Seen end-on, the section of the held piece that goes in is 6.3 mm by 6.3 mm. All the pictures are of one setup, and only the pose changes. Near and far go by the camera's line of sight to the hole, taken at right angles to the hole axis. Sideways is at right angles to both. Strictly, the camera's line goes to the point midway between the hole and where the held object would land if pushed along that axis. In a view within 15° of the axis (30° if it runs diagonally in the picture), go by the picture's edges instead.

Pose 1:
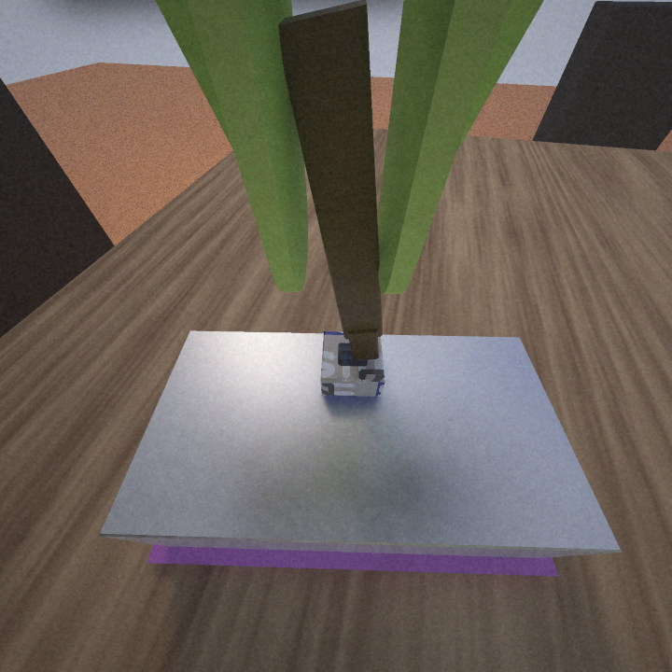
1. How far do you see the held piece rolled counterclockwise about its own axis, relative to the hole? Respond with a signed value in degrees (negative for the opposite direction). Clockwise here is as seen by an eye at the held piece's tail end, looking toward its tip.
0
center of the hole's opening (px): (352, 354)
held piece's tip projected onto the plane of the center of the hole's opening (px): (365, 351)
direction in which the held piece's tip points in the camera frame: [0.16, 0.59, 0.79]

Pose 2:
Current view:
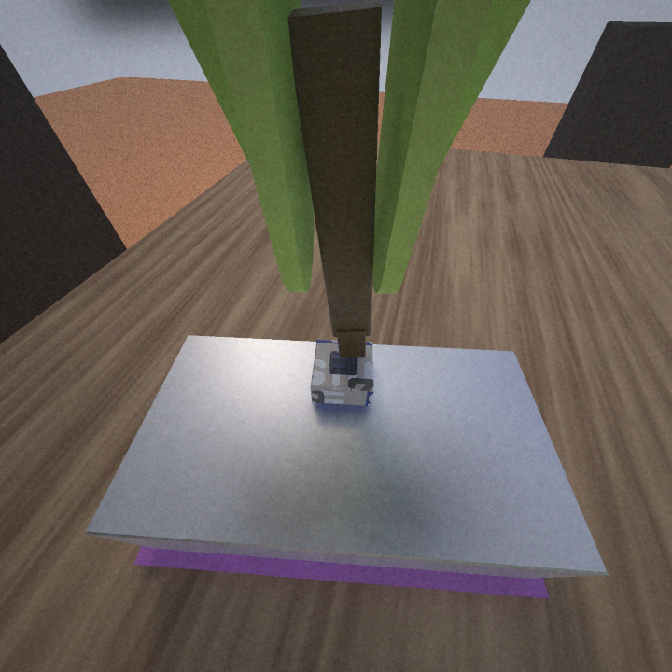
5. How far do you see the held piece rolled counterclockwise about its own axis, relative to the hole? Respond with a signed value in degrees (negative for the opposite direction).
2
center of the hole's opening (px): (343, 362)
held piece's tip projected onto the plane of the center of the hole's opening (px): (352, 354)
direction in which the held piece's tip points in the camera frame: [0.08, 0.58, 0.81]

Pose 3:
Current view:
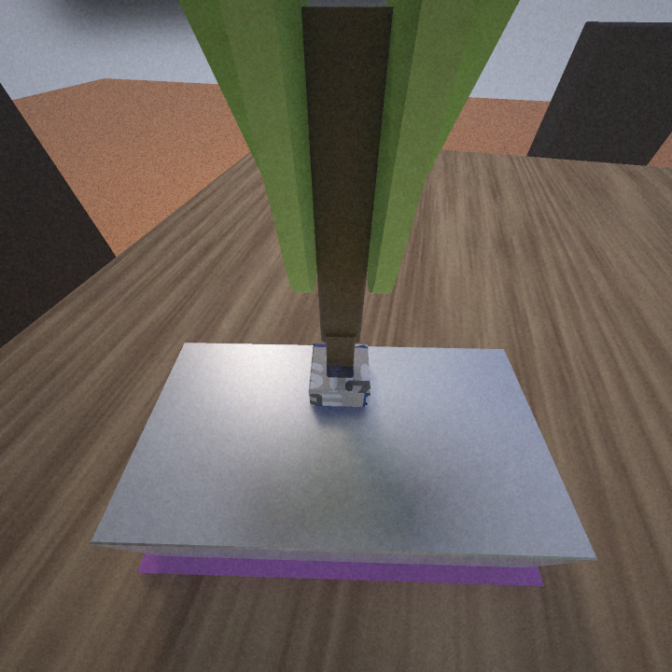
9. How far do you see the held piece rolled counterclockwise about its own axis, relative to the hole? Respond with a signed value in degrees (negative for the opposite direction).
0
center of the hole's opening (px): (340, 365)
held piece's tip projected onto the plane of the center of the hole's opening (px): (340, 365)
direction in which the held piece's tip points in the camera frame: [0.00, 0.65, 0.76]

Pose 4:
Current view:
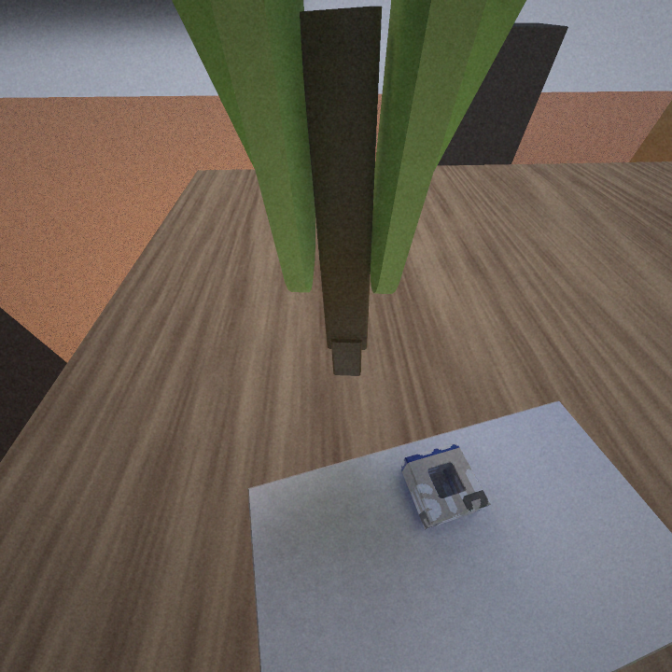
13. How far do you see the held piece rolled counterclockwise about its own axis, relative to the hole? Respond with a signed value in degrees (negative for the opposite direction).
-20
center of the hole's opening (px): (446, 479)
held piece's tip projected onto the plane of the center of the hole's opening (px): (345, 403)
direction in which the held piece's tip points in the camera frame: [0.04, 0.73, 0.68]

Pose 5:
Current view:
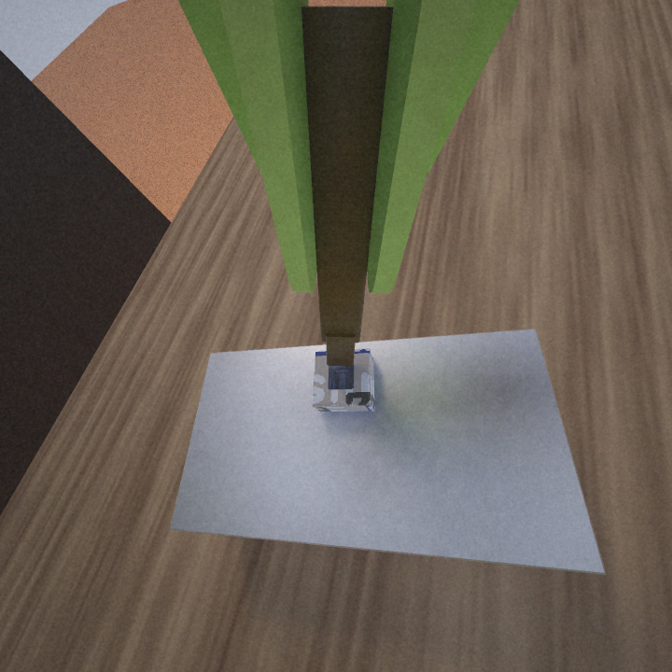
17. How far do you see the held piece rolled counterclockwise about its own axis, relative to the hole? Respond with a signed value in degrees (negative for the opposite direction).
3
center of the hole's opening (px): (340, 376)
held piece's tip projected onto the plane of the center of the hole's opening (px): (345, 363)
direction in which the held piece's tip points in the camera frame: [0.00, 0.65, 0.76]

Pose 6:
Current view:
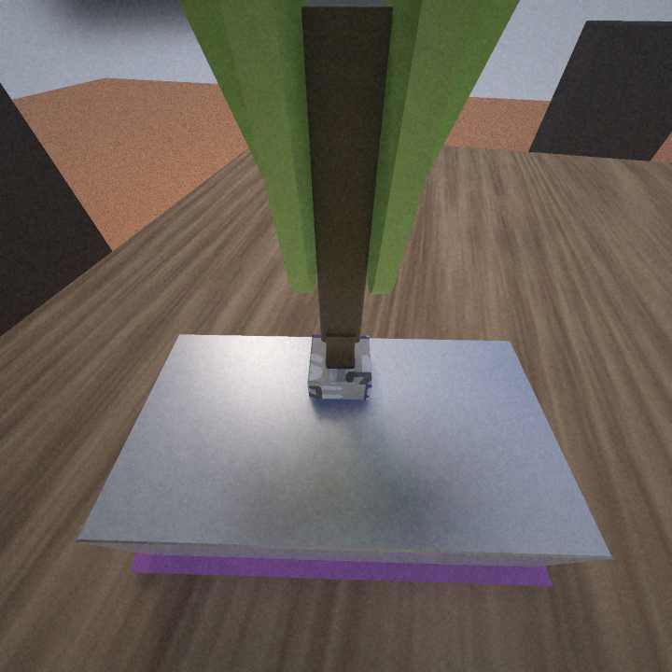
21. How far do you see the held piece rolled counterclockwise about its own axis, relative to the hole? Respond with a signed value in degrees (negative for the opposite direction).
0
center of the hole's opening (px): (340, 356)
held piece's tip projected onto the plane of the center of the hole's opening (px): (340, 356)
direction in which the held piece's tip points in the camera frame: [0.00, 0.65, 0.76]

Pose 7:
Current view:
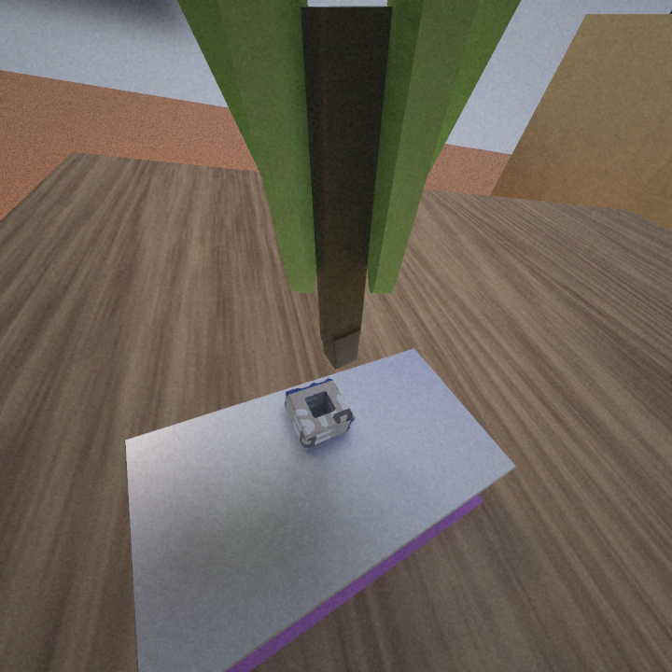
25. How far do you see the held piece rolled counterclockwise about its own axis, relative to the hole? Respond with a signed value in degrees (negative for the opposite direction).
2
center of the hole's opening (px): (320, 403)
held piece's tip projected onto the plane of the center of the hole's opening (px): (328, 397)
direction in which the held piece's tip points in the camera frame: [0.00, 0.65, 0.76]

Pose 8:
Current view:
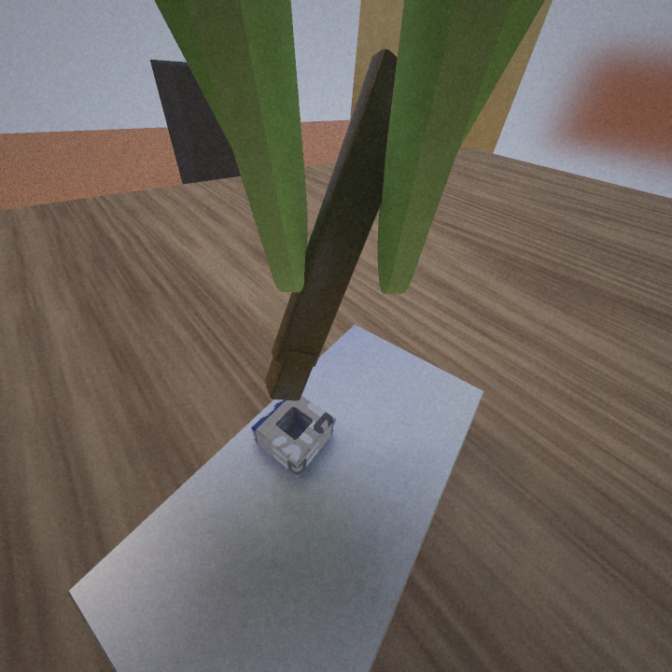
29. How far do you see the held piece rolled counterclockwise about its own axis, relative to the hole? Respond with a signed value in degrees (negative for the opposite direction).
-35
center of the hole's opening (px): (294, 422)
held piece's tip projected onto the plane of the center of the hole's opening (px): (284, 430)
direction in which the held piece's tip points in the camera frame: [-0.36, 0.88, 0.31]
